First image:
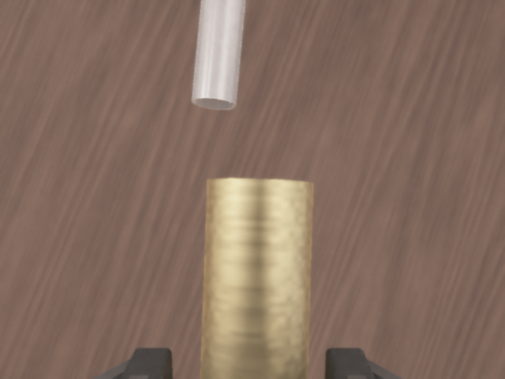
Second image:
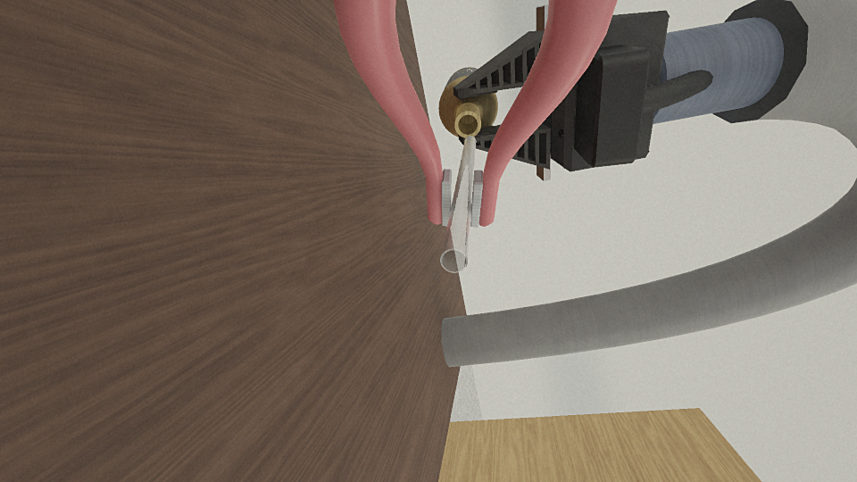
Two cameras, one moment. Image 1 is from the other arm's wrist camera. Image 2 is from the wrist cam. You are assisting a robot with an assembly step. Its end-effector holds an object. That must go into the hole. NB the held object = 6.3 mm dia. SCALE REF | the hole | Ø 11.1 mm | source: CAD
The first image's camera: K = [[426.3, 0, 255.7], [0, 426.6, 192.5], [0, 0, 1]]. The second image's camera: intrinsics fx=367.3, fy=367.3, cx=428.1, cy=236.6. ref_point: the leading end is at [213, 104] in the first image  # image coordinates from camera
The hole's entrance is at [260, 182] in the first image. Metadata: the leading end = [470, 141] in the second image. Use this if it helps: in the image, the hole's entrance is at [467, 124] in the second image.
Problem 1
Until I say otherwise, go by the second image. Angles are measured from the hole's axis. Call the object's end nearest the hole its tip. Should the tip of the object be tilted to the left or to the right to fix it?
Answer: The tip should be tilted to the left.
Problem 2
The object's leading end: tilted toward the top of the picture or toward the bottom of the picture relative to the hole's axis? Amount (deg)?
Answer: down, 2.9 degrees
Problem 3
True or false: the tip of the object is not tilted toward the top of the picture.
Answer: True
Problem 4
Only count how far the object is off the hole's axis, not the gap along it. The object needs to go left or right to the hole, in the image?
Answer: Left
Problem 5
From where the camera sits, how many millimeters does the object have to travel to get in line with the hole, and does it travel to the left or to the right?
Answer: 1.8 mm, to the left
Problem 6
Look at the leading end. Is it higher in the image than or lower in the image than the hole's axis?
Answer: lower
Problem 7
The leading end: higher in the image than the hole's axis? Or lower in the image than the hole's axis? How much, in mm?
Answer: lower, 6.8 mm
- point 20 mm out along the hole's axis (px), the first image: [264, 43]
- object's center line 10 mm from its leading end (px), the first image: [220, 35]
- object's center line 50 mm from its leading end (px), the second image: [467, 164]
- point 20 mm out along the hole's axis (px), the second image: [467, 132]
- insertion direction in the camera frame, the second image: [0.10, -0.48, 0.87]
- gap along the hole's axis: 10.8 mm
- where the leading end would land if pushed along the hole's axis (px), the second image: [470, 136]
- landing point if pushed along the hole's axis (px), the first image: [211, 180]
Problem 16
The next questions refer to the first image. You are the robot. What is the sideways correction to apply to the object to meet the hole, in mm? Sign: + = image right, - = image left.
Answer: +7.0 mm
